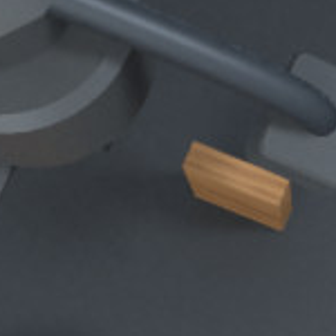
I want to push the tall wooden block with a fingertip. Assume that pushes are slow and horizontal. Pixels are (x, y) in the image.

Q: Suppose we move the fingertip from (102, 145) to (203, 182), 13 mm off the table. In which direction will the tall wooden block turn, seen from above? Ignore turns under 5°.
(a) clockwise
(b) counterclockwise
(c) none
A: c
